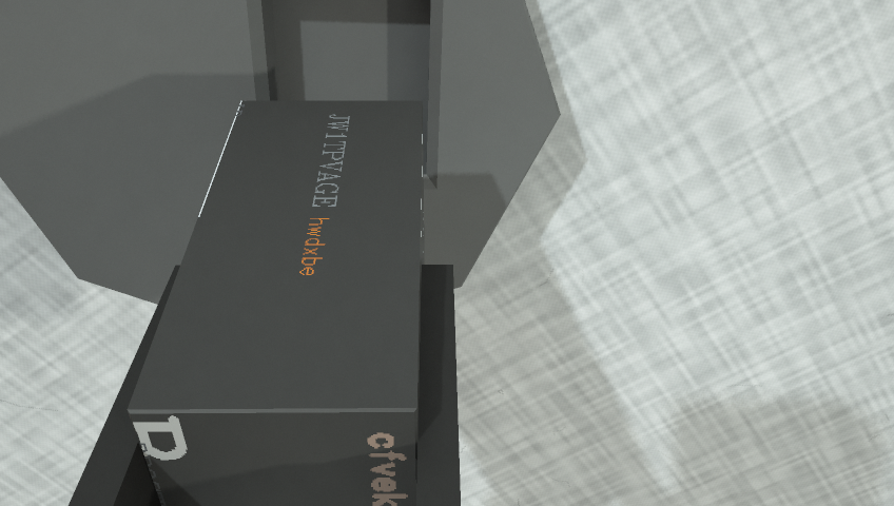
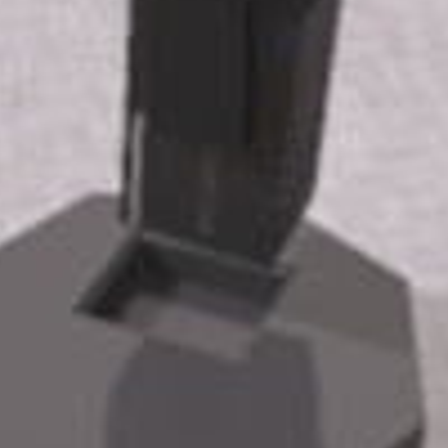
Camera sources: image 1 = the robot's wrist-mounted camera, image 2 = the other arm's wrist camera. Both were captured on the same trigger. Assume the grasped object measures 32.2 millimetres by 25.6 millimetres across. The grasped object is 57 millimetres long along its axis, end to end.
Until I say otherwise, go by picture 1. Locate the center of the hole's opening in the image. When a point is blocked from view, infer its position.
(347, 89)
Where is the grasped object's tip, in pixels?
(340, 193)
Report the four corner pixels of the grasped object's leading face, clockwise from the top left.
(241, 99), (422, 99), (424, 274), (269, 274)
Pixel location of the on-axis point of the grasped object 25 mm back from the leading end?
(324, 302)
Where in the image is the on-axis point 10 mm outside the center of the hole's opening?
(342, 114)
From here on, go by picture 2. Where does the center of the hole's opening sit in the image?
(187, 289)
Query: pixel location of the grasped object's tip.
(218, 208)
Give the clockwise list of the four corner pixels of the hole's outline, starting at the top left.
(141, 230), (287, 270), (237, 354), (84, 308)
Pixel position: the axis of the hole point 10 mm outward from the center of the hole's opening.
(186, 253)
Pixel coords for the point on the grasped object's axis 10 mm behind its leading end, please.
(222, 170)
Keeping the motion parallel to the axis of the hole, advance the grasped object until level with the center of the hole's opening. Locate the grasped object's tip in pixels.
(219, 296)
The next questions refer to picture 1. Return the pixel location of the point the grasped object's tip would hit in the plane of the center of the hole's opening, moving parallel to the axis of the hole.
(352, 127)
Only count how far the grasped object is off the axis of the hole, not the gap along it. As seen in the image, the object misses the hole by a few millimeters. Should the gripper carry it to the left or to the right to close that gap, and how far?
To the left, 2.1 mm
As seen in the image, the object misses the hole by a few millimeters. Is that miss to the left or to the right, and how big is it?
To the right, 2.1 mm
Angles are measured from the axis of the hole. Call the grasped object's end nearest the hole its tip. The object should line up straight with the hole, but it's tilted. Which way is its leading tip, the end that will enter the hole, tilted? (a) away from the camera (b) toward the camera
b
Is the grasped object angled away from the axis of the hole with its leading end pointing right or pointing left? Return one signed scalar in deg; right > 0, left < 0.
-1
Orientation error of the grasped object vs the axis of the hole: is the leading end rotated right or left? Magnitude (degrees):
1° left
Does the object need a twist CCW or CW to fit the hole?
It needs a 2° twist CW.
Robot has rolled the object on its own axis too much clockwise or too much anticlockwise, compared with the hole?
anticlockwise
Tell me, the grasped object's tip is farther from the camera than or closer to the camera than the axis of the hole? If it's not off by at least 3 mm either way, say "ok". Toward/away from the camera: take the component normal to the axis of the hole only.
Farther
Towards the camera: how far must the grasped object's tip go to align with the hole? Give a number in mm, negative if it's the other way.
6.8
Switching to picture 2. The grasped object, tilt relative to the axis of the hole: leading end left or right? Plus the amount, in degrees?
4° left
